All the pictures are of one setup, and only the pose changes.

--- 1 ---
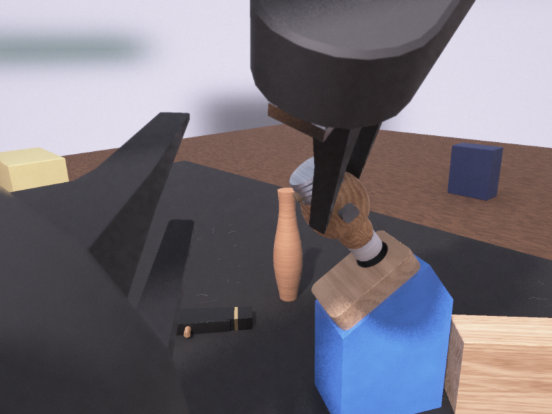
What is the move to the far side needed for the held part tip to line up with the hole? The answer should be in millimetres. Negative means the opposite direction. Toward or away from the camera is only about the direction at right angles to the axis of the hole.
0.0

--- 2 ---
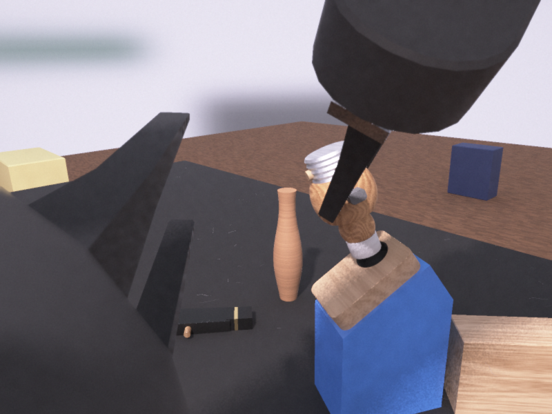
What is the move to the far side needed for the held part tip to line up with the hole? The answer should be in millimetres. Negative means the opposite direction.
+2.3

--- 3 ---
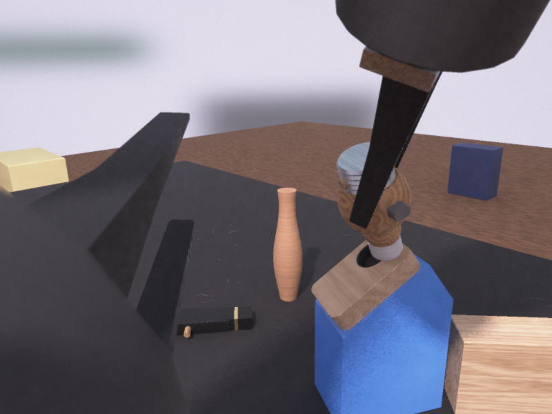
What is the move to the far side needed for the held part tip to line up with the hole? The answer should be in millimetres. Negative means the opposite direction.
+9.2

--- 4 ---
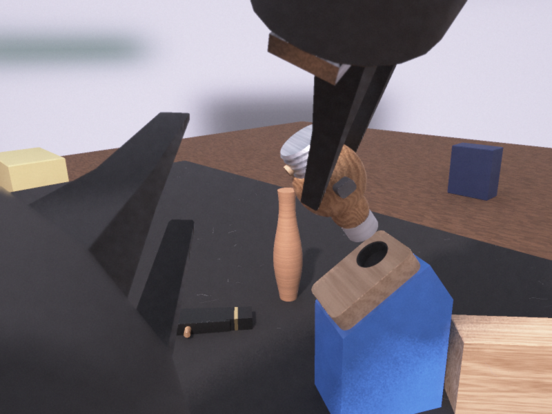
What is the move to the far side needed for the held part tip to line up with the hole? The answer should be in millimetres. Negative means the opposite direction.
+11.2

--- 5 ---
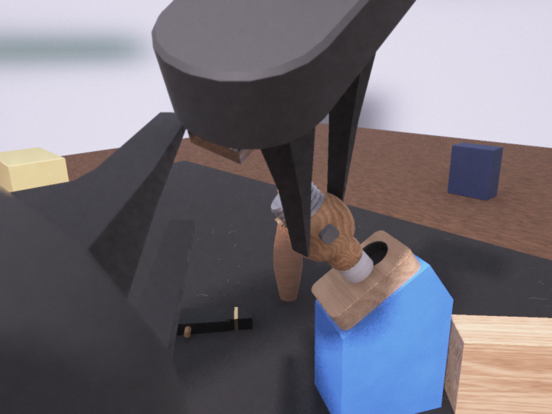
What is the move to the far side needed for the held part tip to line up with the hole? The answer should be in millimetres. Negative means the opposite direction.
+9.2

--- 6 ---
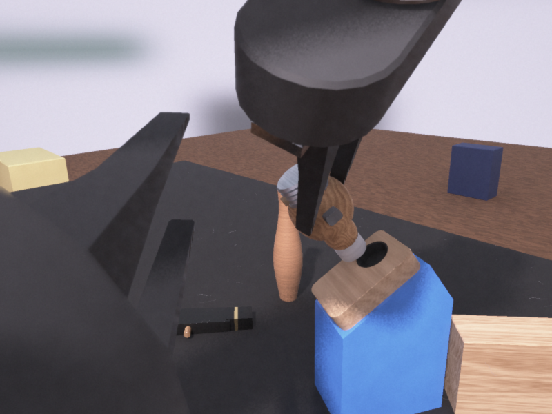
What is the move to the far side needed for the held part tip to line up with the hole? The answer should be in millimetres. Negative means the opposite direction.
-12.1

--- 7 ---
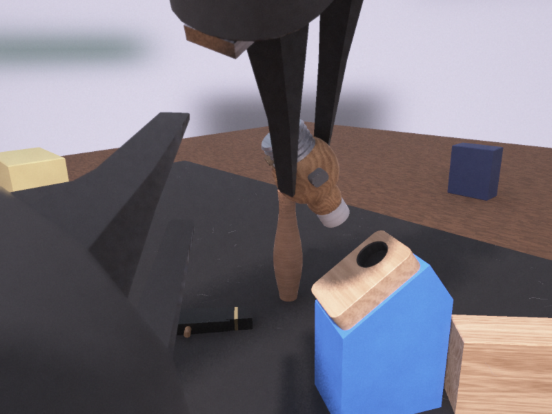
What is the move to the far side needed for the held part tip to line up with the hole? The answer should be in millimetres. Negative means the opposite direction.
-15.7

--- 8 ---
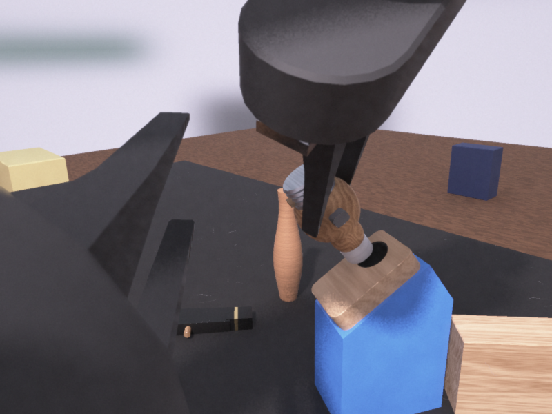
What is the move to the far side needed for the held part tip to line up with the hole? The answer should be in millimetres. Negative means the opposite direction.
-8.1
